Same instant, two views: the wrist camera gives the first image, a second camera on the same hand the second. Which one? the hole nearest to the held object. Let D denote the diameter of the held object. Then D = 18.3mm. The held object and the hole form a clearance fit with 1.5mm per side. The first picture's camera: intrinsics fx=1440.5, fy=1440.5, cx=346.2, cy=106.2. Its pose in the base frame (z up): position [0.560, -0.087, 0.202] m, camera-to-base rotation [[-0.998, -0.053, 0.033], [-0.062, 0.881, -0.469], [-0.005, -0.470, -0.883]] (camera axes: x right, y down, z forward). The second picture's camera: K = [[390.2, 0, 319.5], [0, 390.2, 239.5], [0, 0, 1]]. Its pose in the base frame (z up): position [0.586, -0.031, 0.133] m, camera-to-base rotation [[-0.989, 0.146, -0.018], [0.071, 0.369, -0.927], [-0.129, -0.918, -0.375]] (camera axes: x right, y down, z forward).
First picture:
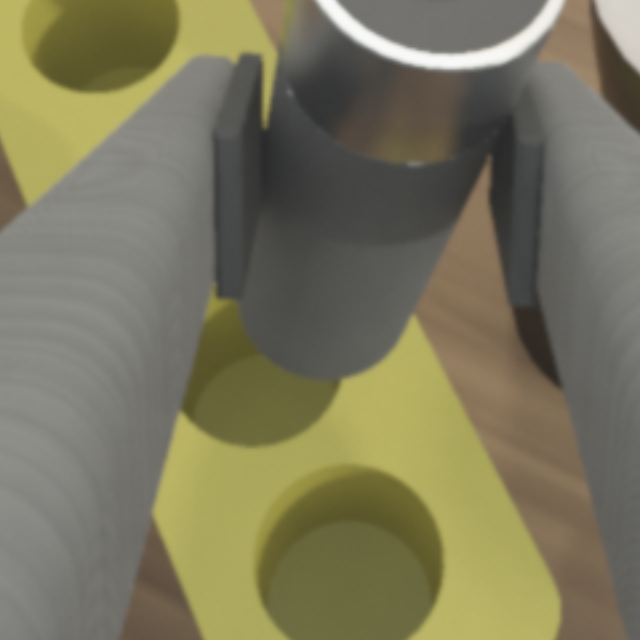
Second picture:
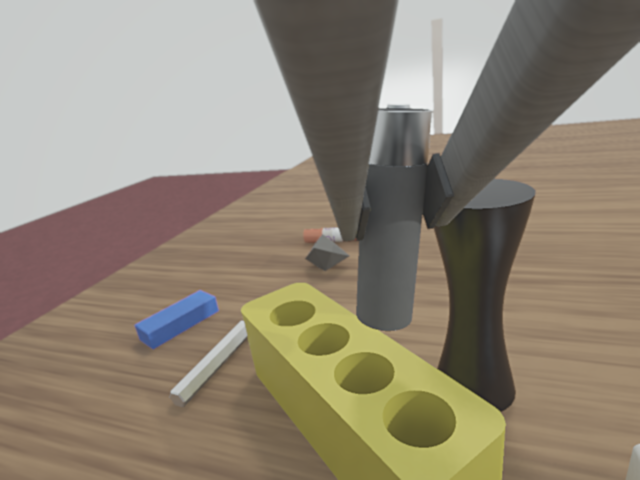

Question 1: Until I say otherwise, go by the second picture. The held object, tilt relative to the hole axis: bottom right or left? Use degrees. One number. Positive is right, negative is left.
-7
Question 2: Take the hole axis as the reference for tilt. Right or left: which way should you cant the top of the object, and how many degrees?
Left, 7 degrees
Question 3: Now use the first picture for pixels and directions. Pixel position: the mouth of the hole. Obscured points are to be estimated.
(255, 358)
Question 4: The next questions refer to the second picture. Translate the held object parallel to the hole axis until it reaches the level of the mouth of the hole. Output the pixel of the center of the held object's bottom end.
(387, 367)
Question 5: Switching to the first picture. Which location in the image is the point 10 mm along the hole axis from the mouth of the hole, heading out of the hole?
(250, 330)
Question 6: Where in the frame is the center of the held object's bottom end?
(324, 297)
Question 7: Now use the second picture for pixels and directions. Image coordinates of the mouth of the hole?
(363, 371)
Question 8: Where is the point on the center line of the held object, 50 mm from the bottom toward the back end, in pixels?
(394, 164)
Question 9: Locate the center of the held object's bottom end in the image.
(383, 316)
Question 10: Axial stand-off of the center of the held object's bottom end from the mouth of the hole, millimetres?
21.3 mm
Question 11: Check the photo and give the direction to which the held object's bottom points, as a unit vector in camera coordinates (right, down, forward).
[0.00, 0.93, 0.36]
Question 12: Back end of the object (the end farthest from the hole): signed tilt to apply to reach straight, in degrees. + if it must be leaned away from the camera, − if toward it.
-2°
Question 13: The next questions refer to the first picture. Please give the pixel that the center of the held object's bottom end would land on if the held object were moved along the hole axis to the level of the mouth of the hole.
(327, 361)
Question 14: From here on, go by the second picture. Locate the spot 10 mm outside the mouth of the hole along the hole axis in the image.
(361, 348)
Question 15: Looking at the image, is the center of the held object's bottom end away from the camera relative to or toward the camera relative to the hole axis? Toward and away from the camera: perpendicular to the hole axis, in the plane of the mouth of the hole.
away
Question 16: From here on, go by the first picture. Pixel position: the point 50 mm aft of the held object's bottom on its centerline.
(400, 60)
